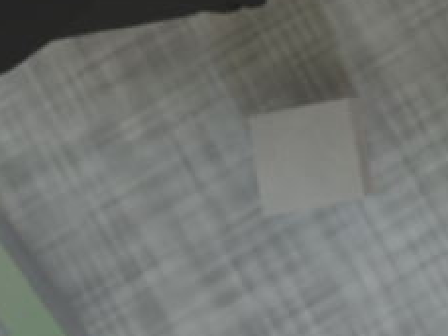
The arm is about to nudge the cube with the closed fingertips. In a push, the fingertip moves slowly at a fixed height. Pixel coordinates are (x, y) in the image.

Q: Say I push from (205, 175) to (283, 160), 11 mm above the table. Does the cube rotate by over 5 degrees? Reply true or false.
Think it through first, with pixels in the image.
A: In the image, it goes mostly right.
The center of mass is at (314, 154).
The push's line passes through the center of mass.
Pushing right, through the center of mass, slides it with almost no turn.
Answer: false
